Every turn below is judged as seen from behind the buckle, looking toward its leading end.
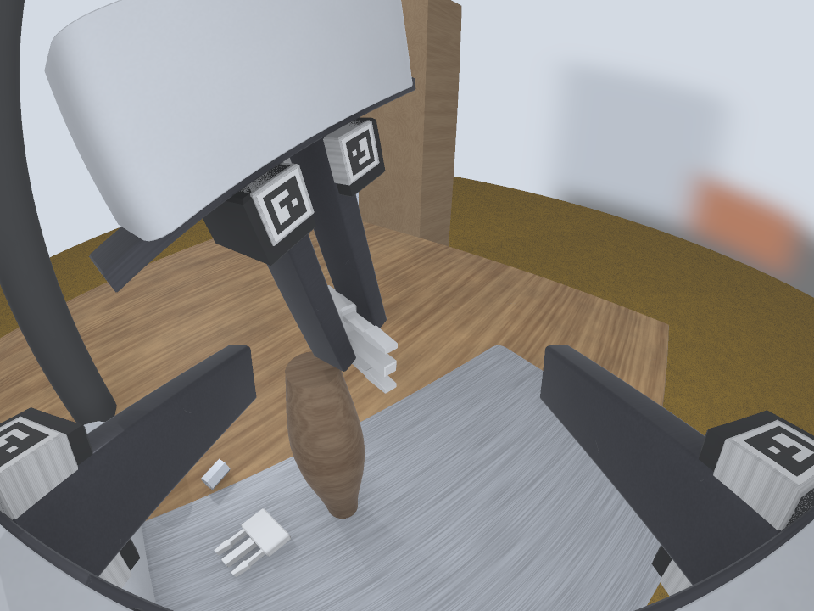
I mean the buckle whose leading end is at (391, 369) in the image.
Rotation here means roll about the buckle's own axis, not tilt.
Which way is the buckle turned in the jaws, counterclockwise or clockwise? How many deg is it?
18 deg counterclockwise
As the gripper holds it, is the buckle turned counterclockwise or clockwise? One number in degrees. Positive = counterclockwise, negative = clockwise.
18
